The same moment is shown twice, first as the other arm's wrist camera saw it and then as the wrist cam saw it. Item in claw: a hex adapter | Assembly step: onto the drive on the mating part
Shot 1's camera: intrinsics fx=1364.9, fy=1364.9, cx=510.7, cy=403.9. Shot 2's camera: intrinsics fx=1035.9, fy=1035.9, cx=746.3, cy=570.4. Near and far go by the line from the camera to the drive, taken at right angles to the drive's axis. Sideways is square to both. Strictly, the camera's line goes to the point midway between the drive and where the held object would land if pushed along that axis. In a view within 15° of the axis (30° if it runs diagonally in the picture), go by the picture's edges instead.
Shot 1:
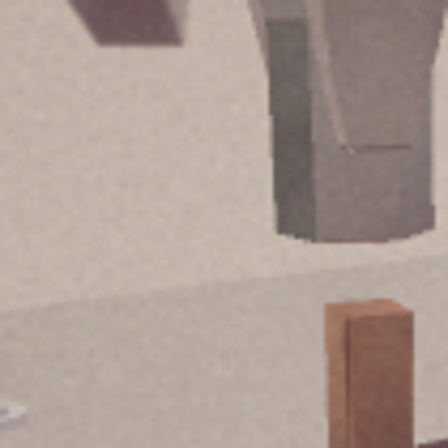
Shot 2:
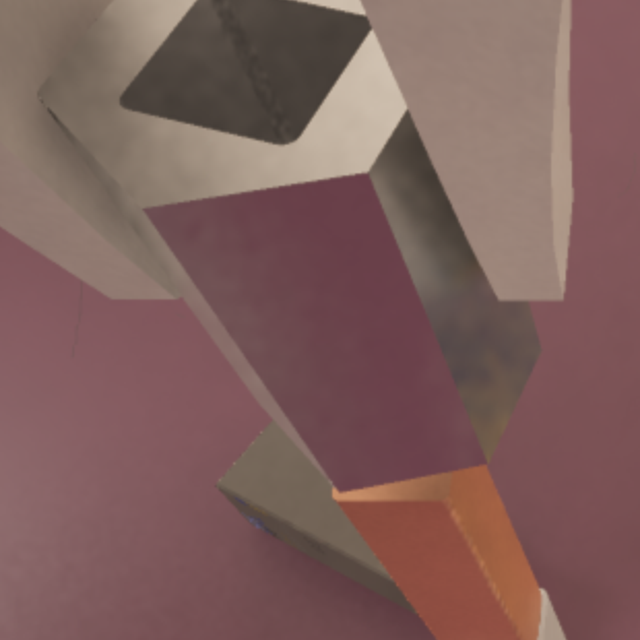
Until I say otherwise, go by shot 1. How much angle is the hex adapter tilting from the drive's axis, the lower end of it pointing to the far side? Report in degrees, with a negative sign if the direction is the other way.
-0.2
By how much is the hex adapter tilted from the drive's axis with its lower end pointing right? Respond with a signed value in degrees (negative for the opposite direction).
0.4
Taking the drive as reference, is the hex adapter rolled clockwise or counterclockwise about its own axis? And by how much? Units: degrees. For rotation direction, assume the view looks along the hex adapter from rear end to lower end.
Clockwise, 16.6°
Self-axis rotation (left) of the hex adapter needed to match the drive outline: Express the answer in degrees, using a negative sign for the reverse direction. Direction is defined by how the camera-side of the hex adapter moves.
-16.6
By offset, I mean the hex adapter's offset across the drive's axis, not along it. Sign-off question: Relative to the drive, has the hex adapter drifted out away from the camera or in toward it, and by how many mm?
Out away from the camera, 3.9 mm
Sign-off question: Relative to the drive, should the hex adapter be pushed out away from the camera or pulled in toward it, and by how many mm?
In toward the camera, 3.9 mm
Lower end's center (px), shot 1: [355, 231]
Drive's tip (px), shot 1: [367, 307]
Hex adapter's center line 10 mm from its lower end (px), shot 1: [353, 174]
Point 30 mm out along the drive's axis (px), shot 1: [363, 135]
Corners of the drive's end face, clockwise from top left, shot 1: [322, 303], [389, 297], [414, 311], [344, 318]
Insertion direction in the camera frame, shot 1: [-0.01, 0.96, 0.28]
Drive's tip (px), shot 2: [397, 450]
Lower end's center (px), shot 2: [403, 378]
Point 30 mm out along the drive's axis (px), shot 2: [290, 261]
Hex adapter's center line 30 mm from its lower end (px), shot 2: [284, 133]
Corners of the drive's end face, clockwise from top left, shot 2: [349, 402], [461, 402], [448, 500], [330, 500]
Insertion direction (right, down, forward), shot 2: [0.00, 0.42, 0.91]
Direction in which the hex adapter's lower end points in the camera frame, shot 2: [-0.01, 0.43, 0.90]
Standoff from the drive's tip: 12.9 mm
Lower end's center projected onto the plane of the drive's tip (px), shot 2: [437, 446]
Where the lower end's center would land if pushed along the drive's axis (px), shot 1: [357, 303]
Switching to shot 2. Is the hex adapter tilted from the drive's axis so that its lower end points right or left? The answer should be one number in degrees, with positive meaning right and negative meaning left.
-0.5
